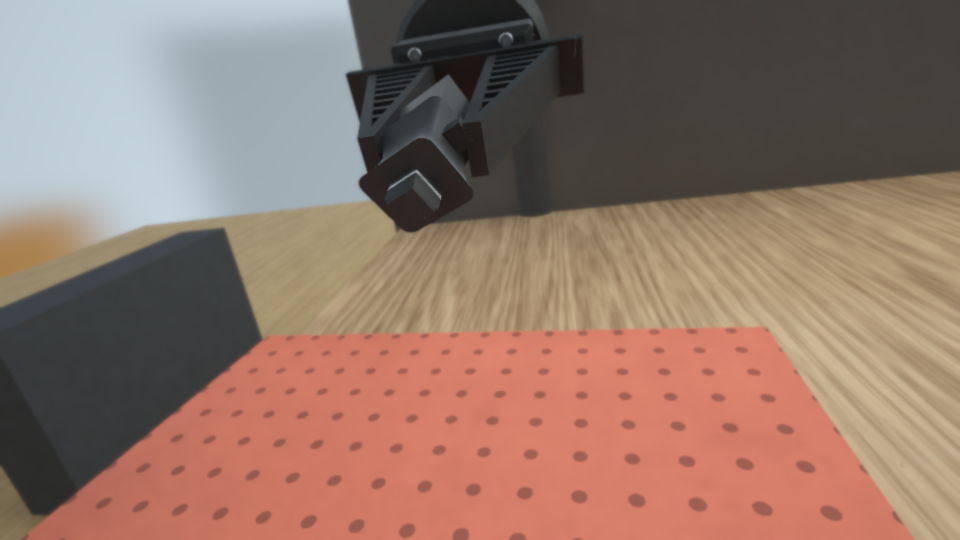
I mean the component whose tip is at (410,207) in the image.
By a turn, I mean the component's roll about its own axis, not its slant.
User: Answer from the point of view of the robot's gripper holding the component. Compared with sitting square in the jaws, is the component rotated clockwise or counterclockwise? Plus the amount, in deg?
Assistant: clockwise, 26.3 degrees
